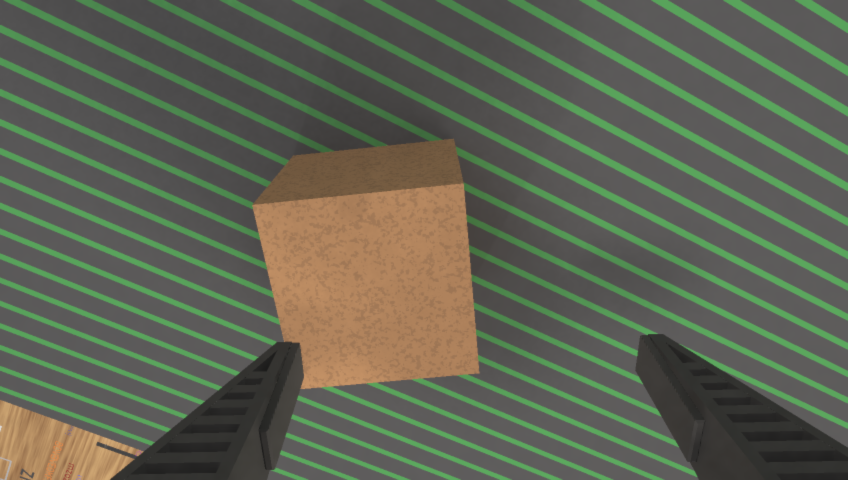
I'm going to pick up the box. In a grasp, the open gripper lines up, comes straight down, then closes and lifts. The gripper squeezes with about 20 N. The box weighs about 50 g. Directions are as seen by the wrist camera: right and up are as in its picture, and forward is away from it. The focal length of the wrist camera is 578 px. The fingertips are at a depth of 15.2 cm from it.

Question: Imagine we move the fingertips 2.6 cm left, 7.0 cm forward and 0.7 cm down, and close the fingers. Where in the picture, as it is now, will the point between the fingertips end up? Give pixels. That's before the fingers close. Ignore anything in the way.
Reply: (387, 336)

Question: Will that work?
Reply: No
